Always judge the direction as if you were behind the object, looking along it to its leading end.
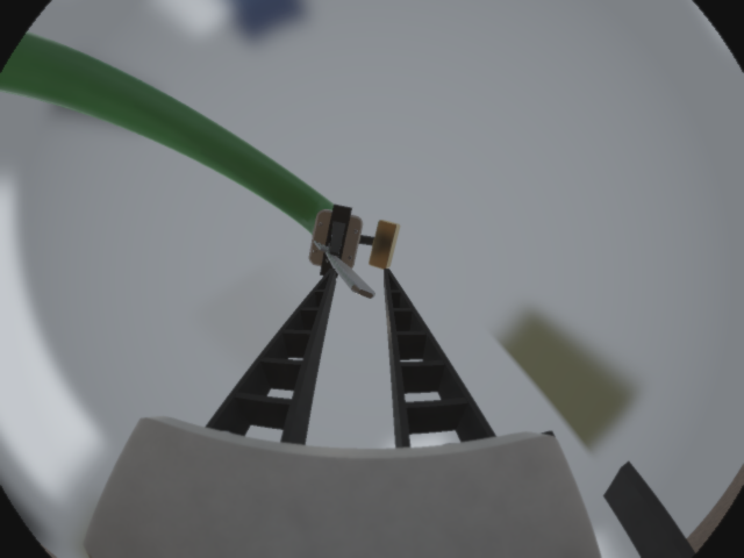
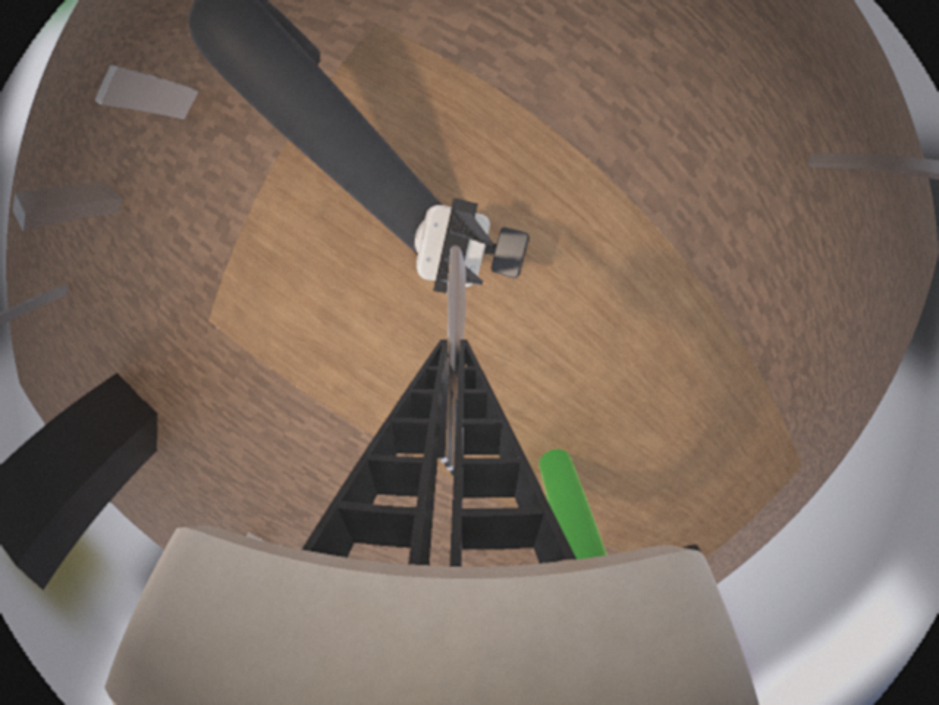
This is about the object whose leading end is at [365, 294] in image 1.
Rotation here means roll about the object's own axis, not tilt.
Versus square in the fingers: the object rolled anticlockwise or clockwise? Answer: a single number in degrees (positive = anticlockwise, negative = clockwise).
+16

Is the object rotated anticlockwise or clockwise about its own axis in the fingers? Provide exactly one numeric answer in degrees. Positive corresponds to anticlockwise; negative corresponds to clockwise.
+16

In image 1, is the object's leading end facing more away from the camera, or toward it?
toward
